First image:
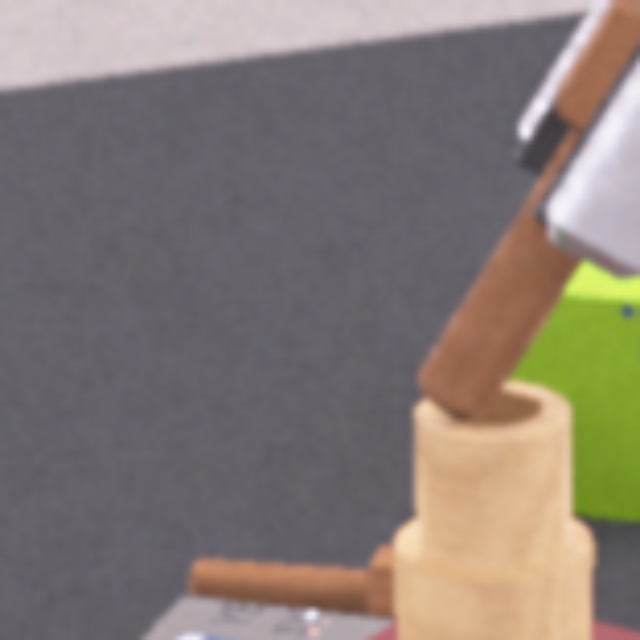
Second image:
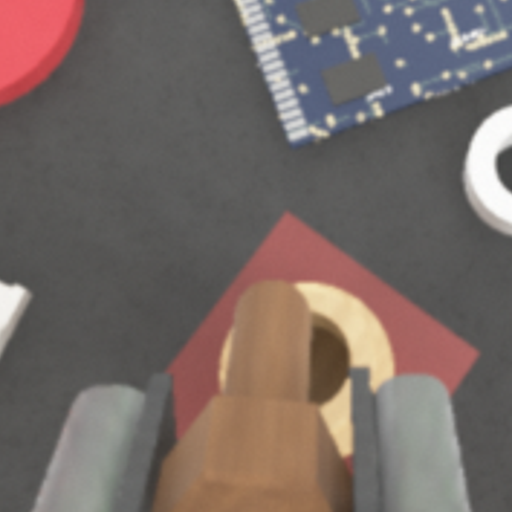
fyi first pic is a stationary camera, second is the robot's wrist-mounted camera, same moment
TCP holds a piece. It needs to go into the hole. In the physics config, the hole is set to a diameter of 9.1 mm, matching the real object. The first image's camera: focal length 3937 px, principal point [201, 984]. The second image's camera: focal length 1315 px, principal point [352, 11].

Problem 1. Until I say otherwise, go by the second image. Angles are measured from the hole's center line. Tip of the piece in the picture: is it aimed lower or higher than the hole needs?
higher

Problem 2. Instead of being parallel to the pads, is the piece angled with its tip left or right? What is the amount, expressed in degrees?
0°

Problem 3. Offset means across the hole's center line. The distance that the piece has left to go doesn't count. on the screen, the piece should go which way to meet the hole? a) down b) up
a

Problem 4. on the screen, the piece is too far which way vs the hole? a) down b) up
b

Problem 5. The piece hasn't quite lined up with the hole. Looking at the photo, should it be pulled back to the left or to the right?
It should be pulled back to the right.

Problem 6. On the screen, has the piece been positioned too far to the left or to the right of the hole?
It has been positioned too far to the left.
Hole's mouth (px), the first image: [493, 408]
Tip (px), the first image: [445, 404]
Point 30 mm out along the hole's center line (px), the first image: [491, 74]
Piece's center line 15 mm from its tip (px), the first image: [536, 261]
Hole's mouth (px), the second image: [302, 359]
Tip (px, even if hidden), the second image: [273, 310]
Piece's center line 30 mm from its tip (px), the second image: [256, 495]
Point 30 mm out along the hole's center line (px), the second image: [288, 321]
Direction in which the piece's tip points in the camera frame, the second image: [-0.02, -0.21, 0.98]
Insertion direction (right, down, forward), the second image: [0.00, 0.34, 0.94]
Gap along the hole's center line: 1 mm
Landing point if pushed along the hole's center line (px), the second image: [274, 312]
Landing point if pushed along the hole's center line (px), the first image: [446, 420]

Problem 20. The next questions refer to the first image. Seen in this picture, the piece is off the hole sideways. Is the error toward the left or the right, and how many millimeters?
Toward the left, 4 mm

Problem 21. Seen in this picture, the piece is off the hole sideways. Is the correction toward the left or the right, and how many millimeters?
Toward the right, 4 mm
